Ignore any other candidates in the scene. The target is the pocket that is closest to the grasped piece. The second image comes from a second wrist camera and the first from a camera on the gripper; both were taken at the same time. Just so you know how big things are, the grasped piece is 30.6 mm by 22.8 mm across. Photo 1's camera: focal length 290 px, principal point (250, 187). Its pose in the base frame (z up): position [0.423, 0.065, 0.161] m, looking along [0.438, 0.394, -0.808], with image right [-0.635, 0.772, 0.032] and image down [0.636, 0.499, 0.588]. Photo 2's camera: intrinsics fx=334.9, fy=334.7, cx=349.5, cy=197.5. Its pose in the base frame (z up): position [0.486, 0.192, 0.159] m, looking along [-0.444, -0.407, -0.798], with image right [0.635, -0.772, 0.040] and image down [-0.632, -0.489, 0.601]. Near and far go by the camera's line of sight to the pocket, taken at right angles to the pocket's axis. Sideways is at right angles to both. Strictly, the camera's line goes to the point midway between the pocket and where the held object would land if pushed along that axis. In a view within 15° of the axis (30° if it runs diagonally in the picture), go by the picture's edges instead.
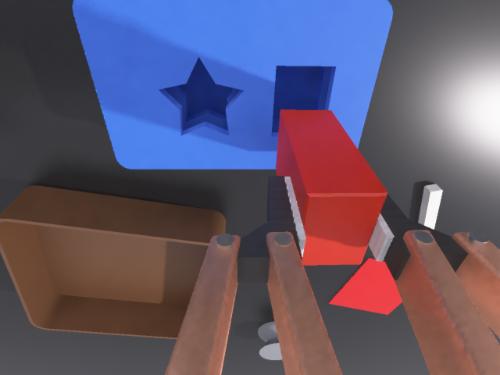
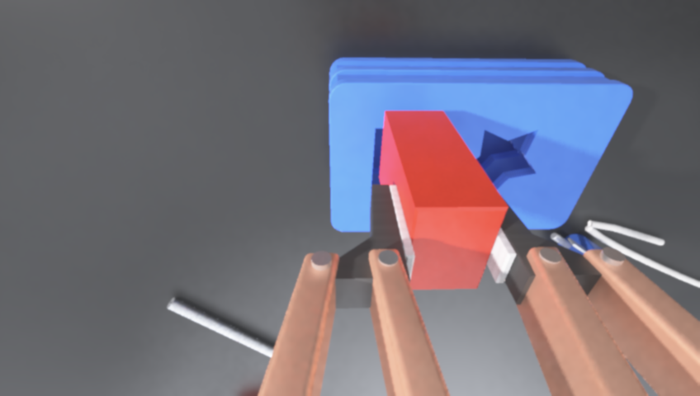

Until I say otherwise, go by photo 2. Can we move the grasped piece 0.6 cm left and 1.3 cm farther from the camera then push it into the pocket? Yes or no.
Yes. It's already straight, so go ahead.
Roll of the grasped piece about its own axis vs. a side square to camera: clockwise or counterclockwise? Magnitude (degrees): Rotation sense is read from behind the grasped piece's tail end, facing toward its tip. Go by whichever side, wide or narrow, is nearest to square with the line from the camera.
clockwise, 25 degrees
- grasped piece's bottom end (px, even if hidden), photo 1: (301, 140)
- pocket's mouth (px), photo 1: (301, 104)
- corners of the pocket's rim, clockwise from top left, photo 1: (276, 65), (336, 66), (323, 137), (271, 137)
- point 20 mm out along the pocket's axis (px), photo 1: (309, 121)
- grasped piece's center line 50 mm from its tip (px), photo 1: (327, 208)
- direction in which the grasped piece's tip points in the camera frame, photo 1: [-0.04, -0.59, 0.80]
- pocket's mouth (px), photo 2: (401, 162)
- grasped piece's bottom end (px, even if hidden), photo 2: (409, 145)
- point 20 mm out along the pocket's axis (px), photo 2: (409, 187)
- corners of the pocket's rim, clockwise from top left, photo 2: (375, 128), (436, 128), (424, 192), (370, 193)
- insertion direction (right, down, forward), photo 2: [-0.04, -0.60, 0.80]
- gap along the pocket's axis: 1.0 cm
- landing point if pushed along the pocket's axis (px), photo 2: (405, 135)
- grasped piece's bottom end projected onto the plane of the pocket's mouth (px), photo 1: (298, 131)
